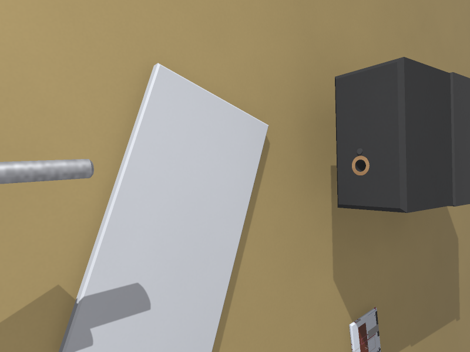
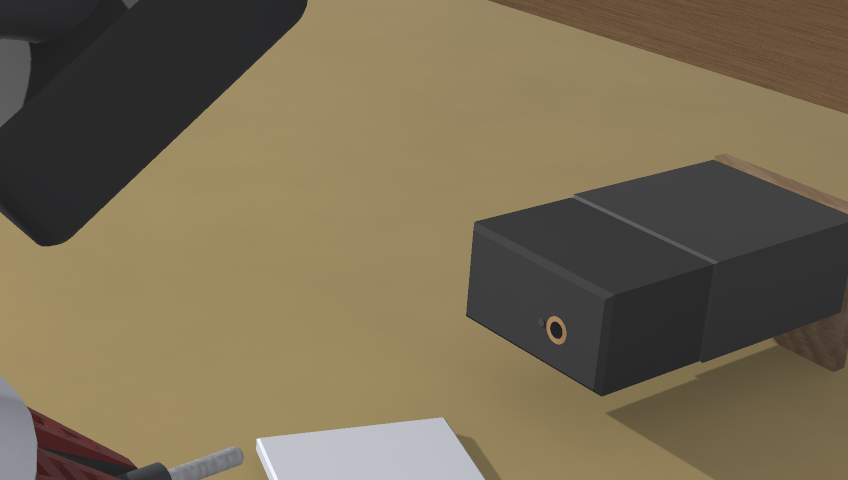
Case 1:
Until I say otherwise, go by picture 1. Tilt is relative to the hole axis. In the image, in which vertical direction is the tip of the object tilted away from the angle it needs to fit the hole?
Up
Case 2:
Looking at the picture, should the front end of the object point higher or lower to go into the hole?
lower
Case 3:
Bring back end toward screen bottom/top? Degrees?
Toward screen top, 2°
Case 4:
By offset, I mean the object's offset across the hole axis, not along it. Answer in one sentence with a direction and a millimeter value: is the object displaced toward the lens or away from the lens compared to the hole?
It is displaced 5.4 mm away from the lens.
